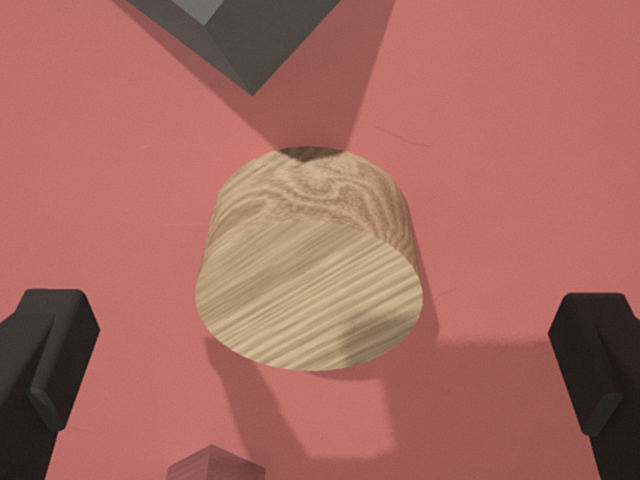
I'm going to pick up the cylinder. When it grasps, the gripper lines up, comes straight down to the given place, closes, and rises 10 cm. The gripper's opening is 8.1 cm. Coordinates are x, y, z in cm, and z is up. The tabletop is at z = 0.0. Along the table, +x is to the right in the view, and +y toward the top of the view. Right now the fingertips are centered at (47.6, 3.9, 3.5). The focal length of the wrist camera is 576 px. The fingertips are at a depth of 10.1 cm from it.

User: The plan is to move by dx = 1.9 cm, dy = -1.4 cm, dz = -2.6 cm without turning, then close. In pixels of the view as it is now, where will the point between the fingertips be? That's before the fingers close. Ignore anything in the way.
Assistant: (408, 262)

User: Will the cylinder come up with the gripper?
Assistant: No.

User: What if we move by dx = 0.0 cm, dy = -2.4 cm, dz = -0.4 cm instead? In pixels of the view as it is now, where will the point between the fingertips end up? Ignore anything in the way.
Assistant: (323, 369)

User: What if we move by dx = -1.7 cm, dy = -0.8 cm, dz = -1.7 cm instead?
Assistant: (243, 271)

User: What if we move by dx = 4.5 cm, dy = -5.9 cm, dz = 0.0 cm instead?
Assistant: (507, 469)
